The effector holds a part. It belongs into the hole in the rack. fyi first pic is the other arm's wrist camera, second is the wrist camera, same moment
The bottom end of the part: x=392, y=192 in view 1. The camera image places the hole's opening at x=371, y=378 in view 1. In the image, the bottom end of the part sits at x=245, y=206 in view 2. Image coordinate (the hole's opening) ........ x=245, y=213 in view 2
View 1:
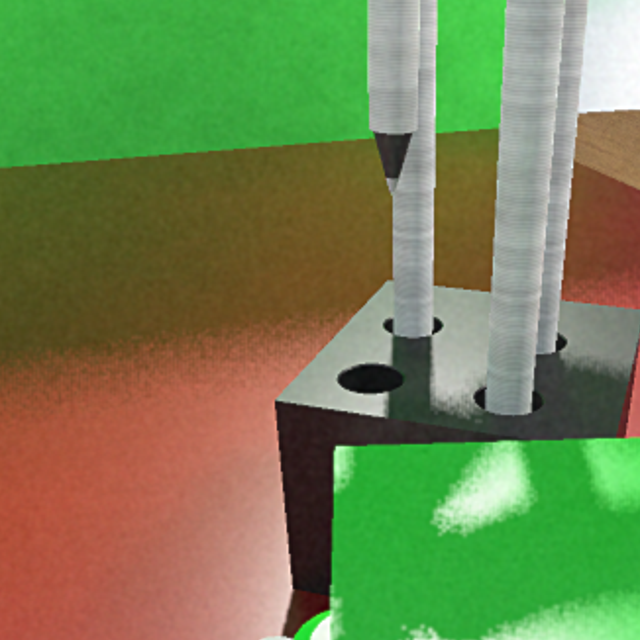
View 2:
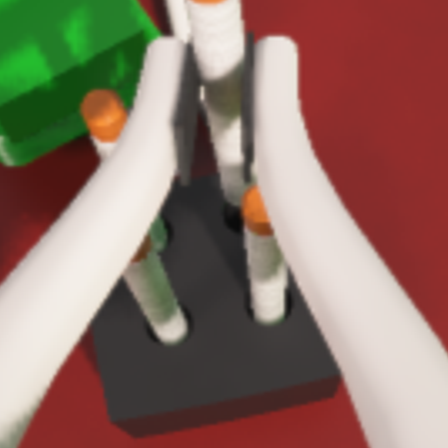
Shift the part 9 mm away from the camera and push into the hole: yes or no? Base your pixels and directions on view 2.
Yes. It's already straight, so go ahead.
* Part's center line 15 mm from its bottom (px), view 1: x=393, y=92
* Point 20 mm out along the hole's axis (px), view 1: x=368, y=265
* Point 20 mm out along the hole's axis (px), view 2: x=242, y=184
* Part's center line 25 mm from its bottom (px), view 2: x=237, y=161
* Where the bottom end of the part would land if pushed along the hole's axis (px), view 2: x=249, y=246
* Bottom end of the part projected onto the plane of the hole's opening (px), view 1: x=394, y=357
